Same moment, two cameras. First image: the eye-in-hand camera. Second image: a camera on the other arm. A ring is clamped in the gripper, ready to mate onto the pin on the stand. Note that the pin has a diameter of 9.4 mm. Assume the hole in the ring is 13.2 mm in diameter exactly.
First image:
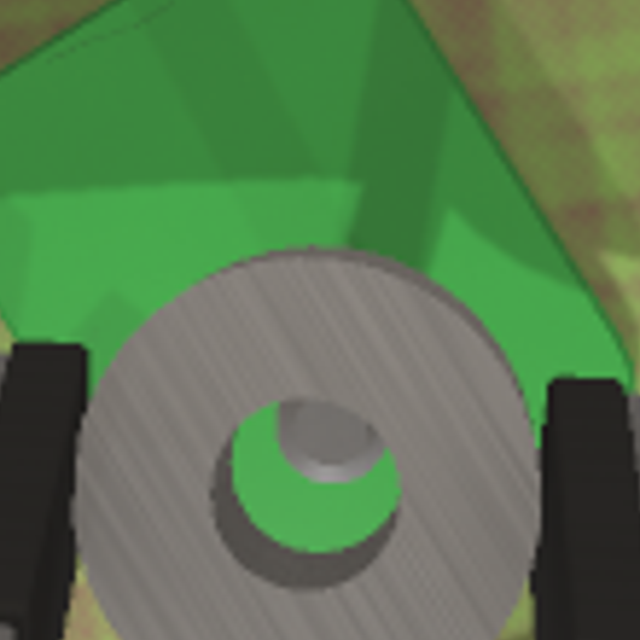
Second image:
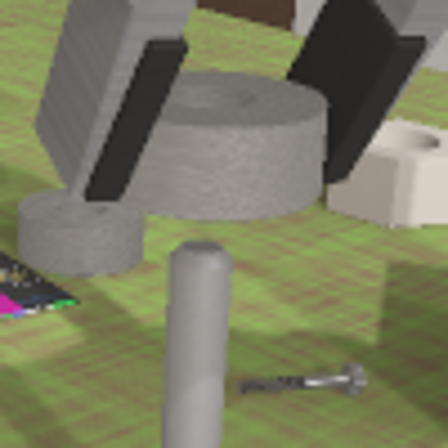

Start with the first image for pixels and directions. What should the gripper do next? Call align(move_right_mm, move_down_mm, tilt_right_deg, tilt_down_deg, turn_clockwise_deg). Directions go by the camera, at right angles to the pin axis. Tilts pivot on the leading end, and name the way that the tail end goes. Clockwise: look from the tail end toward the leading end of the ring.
align(0.4, -1.0, 0, 1, 0)
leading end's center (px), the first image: (318, 463)
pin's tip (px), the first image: (331, 429)
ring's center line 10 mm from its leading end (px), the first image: (308, 487)
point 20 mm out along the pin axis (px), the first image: (314, 477)
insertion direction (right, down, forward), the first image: [0.05, 0.04, 1.00]
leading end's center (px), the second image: (206, 185)
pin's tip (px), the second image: (201, 246)
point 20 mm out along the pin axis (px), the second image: (209, 110)
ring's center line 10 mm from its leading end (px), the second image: (209, 115)
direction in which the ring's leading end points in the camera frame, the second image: [-0.06, 0.89, 0.45]
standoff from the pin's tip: 10 mm
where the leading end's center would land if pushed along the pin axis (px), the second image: (203, 248)
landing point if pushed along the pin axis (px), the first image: (326, 441)
